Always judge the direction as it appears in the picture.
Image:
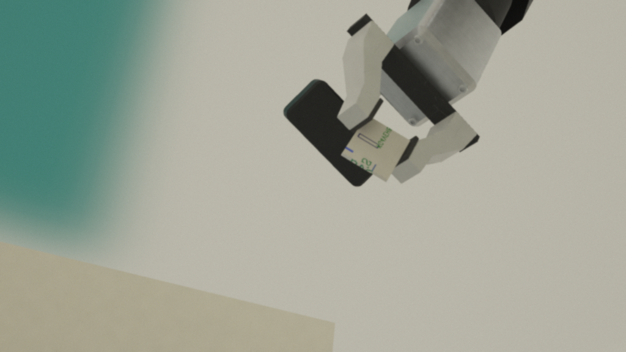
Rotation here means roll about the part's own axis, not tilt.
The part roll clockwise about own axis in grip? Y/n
no
